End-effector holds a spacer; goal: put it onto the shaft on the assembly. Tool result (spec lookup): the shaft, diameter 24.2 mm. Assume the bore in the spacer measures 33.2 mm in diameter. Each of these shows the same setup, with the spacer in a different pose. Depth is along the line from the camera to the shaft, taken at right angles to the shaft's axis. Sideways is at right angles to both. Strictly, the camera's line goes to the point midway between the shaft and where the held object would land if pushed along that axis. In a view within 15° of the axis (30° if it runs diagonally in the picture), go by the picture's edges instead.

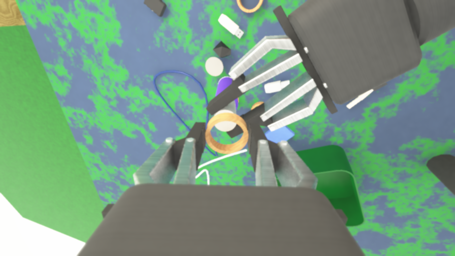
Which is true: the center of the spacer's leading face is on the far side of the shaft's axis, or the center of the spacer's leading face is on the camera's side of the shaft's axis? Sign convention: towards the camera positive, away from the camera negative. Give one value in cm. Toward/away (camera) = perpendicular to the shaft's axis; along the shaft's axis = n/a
-0.5
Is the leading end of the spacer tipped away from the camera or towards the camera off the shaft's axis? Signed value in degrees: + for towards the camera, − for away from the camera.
4
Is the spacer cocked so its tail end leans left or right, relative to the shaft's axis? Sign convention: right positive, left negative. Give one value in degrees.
0
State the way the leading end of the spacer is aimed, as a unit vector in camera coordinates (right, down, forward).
[0.01, -0.50, 0.87]

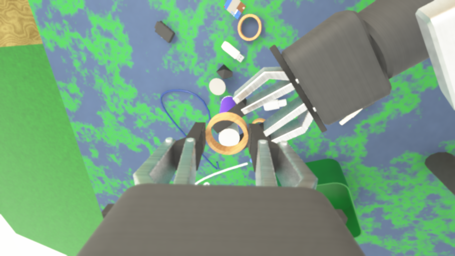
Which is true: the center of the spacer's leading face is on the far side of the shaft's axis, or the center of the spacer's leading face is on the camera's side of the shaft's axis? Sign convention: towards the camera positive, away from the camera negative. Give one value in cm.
2.1
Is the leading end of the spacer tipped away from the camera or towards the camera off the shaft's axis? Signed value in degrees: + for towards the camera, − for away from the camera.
3
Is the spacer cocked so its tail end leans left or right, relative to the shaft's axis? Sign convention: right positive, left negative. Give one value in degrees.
-6
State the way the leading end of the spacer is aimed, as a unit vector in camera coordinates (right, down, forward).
[0.11, -0.42, 0.90]

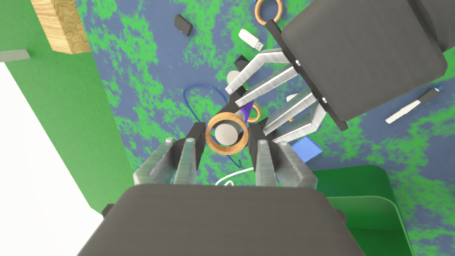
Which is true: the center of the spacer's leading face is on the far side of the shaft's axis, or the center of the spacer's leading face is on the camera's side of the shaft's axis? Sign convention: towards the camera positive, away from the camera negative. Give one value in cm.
0.7
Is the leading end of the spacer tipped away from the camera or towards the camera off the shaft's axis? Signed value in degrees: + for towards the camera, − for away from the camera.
-7
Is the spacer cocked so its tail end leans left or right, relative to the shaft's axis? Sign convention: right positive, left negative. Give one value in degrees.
11
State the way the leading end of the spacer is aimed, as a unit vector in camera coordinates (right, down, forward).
[0.01, -0.38, 0.93]

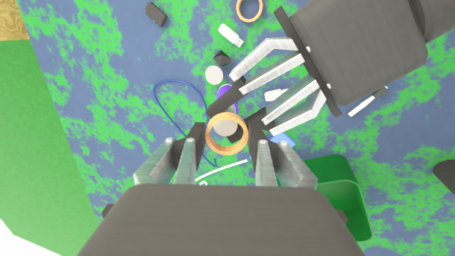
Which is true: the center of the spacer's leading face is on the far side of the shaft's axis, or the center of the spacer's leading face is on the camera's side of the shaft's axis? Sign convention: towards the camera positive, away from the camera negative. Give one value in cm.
-0.6
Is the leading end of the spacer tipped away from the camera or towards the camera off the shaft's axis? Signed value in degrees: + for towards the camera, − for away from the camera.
0
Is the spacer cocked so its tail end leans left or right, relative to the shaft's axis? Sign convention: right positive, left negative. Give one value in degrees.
1
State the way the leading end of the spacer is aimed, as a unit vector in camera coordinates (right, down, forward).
[-0.01, -0.38, 0.93]

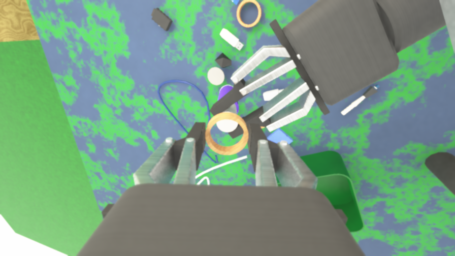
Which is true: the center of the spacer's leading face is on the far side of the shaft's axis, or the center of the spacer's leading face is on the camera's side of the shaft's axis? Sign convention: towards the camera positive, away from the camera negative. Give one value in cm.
0.0
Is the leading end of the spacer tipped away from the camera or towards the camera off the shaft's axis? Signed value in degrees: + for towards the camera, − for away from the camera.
0
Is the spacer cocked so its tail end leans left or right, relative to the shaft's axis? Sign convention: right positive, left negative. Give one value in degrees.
0
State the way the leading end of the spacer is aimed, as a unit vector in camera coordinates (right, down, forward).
[0.01, -0.38, 0.93]

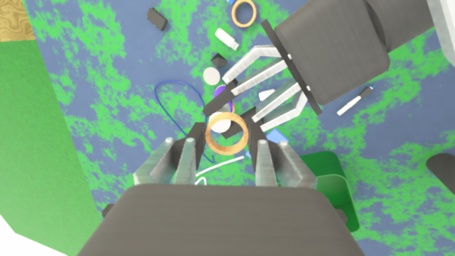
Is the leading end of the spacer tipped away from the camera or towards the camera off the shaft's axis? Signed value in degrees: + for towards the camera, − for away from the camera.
0
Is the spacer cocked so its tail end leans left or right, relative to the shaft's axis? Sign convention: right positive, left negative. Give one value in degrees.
0
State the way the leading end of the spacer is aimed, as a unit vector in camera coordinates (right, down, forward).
[0.01, -0.38, 0.93]

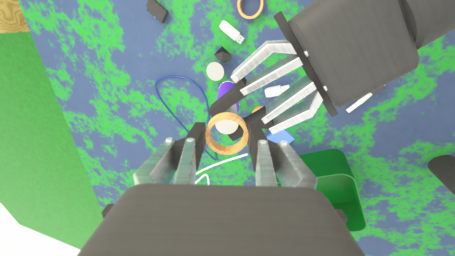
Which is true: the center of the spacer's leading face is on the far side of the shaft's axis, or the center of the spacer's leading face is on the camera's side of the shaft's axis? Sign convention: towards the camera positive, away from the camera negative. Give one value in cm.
-0.3
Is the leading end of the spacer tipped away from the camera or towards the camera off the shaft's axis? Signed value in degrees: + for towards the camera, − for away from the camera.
0
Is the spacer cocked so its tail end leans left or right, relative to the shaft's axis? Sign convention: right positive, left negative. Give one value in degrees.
0
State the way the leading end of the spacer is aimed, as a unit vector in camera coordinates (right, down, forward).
[0.01, -0.41, 0.91]

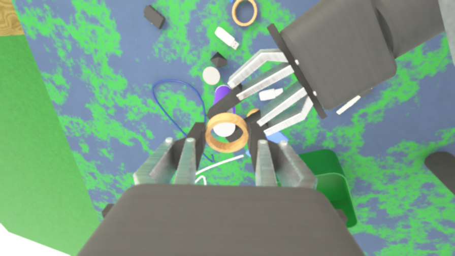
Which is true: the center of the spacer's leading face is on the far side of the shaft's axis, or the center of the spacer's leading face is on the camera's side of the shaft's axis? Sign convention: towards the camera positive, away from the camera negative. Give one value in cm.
0.6
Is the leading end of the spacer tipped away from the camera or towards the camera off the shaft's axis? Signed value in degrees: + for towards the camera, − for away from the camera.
13
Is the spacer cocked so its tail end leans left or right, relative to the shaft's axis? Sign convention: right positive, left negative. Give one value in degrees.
-2
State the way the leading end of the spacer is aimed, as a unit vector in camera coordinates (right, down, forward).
[0.01, -0.60, 0.80]
